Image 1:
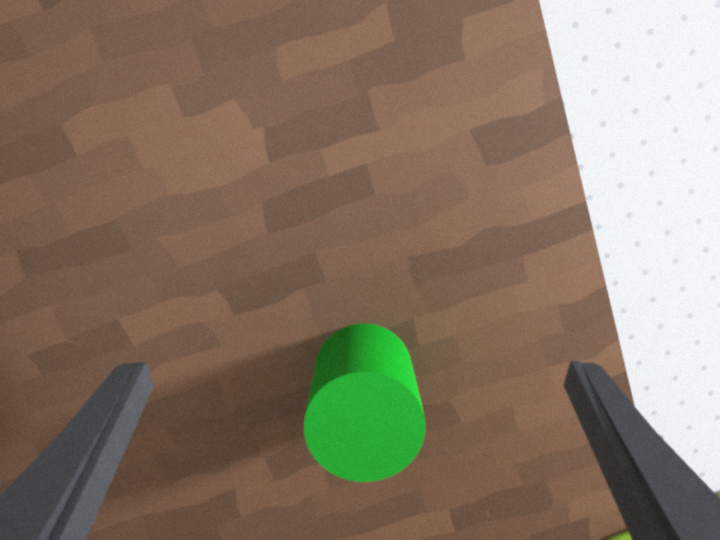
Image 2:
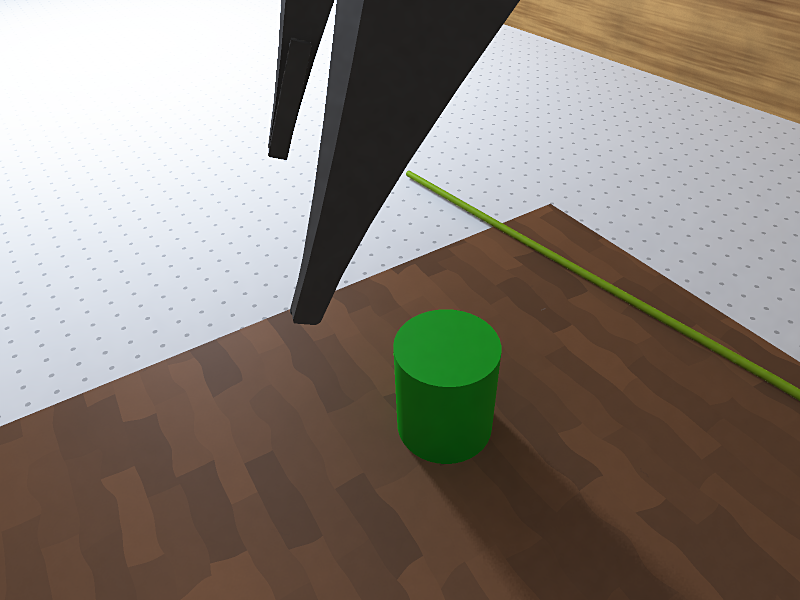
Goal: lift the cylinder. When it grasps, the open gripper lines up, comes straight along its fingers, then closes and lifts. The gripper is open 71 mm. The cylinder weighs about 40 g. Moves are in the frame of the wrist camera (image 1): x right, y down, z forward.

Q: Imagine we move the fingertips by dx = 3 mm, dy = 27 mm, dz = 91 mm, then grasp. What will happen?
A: It's held firmly, and lifts cleanly.

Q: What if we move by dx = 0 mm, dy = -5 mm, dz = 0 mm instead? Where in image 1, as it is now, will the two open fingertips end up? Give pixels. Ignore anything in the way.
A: [151, 343] and [565, 343]

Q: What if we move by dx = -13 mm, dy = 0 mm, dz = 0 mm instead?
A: [74, 372] and [489, 372]
